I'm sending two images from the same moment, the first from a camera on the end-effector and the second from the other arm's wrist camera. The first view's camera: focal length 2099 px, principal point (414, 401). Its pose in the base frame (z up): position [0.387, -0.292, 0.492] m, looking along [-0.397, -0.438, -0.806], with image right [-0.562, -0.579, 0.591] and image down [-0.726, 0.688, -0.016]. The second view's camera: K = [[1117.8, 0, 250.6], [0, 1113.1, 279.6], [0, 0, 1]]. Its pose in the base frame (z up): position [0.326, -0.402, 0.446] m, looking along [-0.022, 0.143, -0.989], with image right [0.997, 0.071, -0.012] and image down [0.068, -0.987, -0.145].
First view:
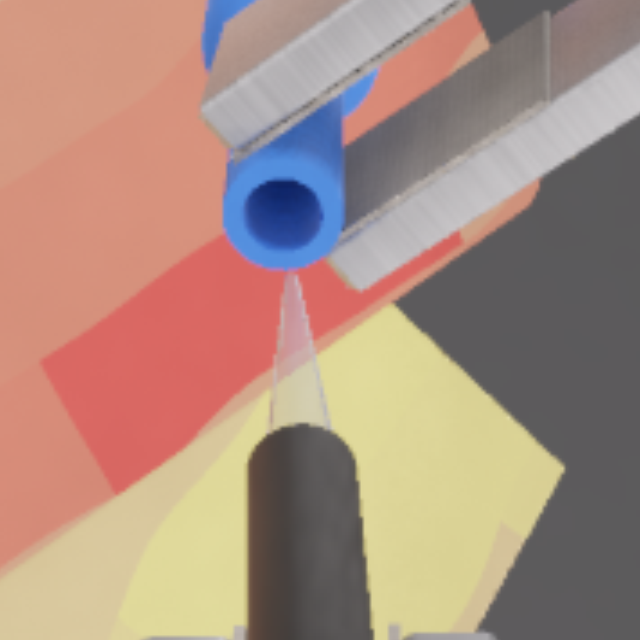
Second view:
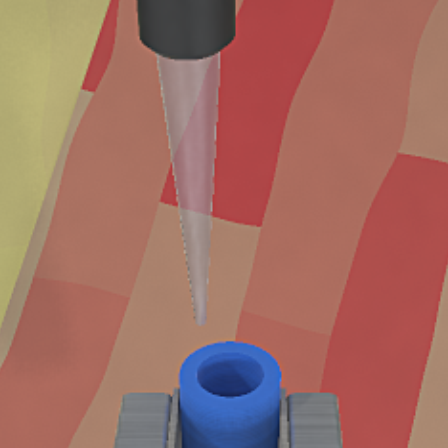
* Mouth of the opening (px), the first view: (282, 215)
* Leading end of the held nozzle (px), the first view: (291, 278)
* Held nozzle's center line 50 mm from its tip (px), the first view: (305, 541)
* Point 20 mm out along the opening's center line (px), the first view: (278, 302)
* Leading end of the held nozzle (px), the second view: (200, 321)
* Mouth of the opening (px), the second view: (230, 374)
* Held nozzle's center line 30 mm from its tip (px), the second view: (191, 109)
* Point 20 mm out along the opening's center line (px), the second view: (229, 244)
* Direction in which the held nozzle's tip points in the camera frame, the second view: [0.01, 0.77, 0.63]
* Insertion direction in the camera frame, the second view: [-0.01, 0.80, 0.60]
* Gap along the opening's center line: 7 mm
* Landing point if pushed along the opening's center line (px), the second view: (201, 365)
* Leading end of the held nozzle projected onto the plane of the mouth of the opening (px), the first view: (292, 248)

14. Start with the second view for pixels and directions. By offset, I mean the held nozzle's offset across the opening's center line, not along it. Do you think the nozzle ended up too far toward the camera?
No

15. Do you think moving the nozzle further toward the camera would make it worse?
No

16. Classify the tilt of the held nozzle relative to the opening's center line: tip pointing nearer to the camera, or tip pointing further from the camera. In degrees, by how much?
Further, 2 deg

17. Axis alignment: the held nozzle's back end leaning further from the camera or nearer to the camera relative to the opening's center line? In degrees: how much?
Nearer, 2 deg
